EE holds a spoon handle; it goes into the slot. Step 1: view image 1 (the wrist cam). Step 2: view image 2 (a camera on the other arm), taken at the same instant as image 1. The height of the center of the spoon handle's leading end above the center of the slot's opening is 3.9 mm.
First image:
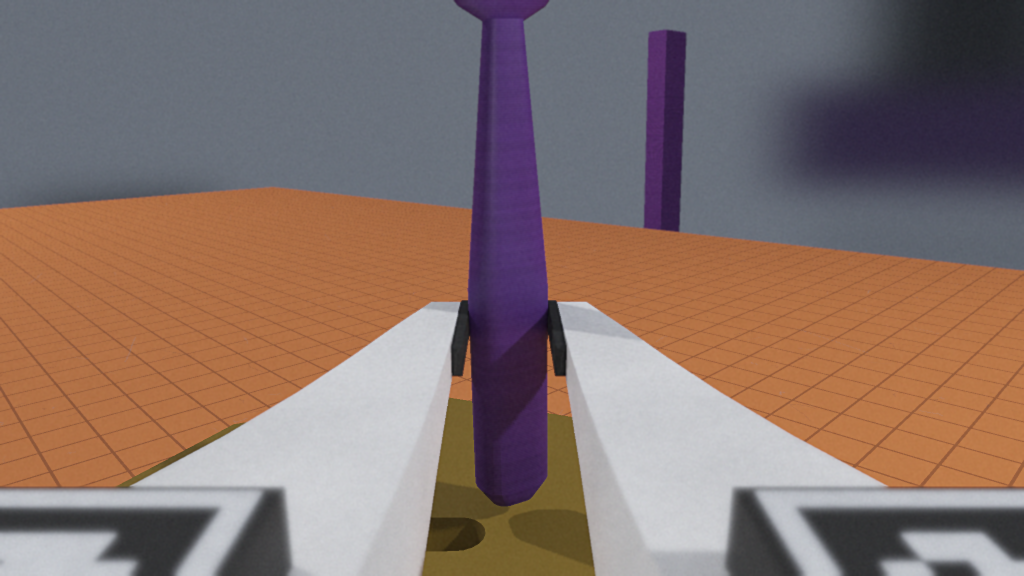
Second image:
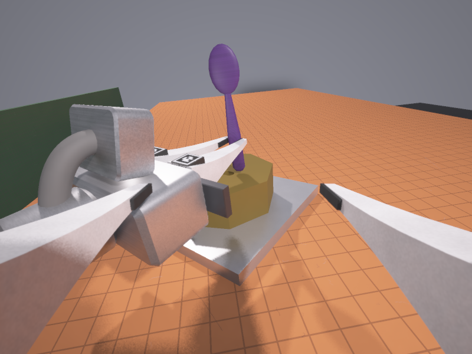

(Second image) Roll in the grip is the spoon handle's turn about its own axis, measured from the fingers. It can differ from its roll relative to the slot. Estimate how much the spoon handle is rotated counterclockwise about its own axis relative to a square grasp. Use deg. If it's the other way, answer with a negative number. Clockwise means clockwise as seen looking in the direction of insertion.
25
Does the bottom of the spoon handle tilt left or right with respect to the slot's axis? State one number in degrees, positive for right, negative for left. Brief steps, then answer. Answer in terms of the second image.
Bottom at [239, 169]
50 mm back along its center line: [232, 125]
If it were straight, that would be at [235, 124]
The difference has a component of 3.1 px left
At about 1.0 px/mm, that's 3.1 / 1.0 = 3.1 mm
Its upper end leans asin(3.1 / 50) = 4° that way, so its bottom points right
Answer: 4
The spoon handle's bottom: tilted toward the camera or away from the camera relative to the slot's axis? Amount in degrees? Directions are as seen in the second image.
away, 5°
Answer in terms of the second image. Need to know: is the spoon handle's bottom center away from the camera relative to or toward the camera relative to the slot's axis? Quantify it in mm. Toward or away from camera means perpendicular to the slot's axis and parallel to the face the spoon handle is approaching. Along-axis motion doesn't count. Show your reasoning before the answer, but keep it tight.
The second image: bottom at [239, 169], slot at [227, 173]
The first image: bottom at [512, 495], slot at [443, 533]
Let g be the gap along the axis, d the offset away from the second image's camera, and s the offset to the right in the second image
s ≈ 13.1 mm
In the second image it looks 2.1 mm out along the axis: 0.92 g + 0.4 d - 0.01 s = 2.1
In the first image it looks 12.9 mm across the axis (right is positive): -0.52 d + 0.85 s = 12.9
Solving: g = 3.9 mm, d = -3.4 mm
Answer: toward, 3.4 mm
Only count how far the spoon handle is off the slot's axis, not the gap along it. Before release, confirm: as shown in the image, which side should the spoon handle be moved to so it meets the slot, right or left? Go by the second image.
Left
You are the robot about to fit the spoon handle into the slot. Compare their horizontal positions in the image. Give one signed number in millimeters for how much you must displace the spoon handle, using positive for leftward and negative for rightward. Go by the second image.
+13.1 mm
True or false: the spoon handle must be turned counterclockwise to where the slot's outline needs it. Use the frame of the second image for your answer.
False
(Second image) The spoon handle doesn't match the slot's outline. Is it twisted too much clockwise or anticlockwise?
anticlockwise
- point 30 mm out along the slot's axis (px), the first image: [435, 372]
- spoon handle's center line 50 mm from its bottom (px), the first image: [507, 228]
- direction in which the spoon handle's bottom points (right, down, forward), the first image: [0.02, 0.94, 0.33]
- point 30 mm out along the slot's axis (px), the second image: [225, 147]
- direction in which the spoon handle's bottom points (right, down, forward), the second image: [0.14, 0.86, 0.49]
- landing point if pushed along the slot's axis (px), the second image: [239, 173]
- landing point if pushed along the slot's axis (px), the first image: [512, 514]
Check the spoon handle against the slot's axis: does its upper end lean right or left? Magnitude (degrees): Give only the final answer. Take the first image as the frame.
0°
